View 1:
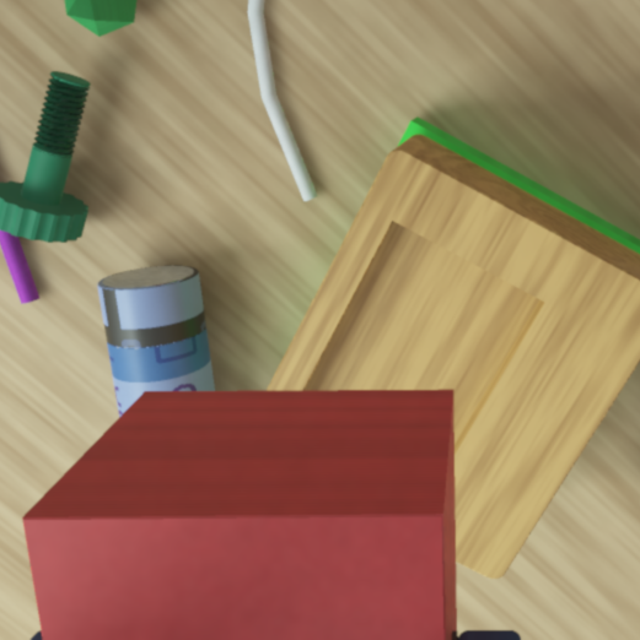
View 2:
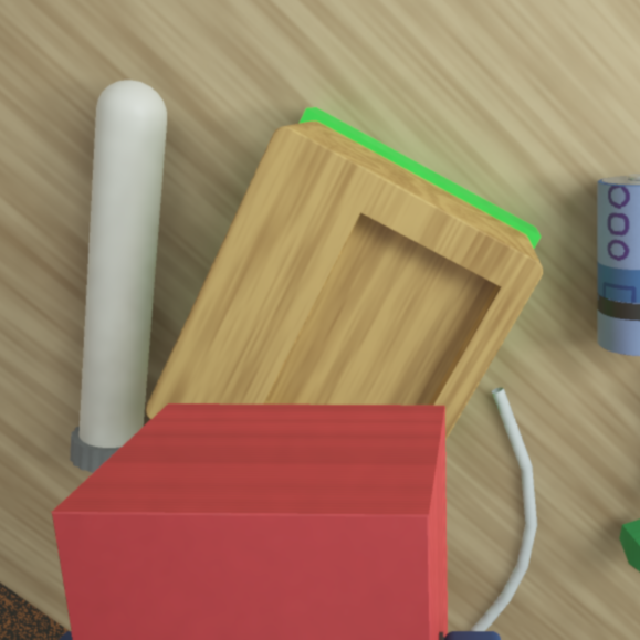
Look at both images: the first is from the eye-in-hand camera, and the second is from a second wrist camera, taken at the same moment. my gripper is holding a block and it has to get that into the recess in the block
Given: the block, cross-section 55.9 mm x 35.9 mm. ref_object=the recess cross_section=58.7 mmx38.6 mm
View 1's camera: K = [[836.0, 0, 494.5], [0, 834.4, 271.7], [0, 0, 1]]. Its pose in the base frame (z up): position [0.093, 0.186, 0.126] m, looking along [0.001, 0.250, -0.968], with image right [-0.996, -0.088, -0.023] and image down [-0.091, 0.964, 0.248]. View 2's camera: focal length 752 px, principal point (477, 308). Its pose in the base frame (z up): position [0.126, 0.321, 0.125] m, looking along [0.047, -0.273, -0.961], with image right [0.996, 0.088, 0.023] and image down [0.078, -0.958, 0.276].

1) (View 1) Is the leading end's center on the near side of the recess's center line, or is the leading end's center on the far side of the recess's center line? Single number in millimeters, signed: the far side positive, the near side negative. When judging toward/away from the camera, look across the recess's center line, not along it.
-4
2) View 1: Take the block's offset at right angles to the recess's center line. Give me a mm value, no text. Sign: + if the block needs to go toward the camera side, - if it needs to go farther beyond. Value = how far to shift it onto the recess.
-4
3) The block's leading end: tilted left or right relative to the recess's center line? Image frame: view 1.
left
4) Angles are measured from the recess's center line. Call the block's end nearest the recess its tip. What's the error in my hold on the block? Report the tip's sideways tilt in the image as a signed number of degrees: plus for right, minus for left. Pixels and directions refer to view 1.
-2°
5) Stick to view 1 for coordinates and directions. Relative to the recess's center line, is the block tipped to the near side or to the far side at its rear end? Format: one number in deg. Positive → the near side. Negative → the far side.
0
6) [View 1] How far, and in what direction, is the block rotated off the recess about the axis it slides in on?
29 degrees counterclockwise
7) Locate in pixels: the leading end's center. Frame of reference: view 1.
(313, 595)
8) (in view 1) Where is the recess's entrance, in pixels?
(409, 369)
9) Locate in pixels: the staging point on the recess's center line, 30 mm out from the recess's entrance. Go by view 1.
(390, 425)
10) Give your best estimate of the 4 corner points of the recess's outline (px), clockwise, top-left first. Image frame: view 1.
(392, 220), (545, 302), (424, 506), (279, 433)
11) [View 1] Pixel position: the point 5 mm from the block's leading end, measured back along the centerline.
(305, 622)
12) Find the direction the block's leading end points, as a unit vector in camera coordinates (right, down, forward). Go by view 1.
[-0.02, -0.26, 0.96]
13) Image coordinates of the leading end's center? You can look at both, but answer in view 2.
(318, 591)
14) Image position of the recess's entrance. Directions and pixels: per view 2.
(377, 350)
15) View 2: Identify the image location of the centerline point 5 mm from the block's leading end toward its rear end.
(310, 614)
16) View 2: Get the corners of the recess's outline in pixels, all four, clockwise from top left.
(360, 212), (501, 287), (393, 476), (258, 412)
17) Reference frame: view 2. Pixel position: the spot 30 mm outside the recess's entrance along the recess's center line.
(363, 397)
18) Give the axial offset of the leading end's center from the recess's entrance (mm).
89 mm
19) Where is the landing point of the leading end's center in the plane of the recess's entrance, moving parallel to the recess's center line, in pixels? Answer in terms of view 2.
(381, 366)
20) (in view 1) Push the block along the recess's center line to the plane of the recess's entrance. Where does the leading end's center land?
(404, 352)
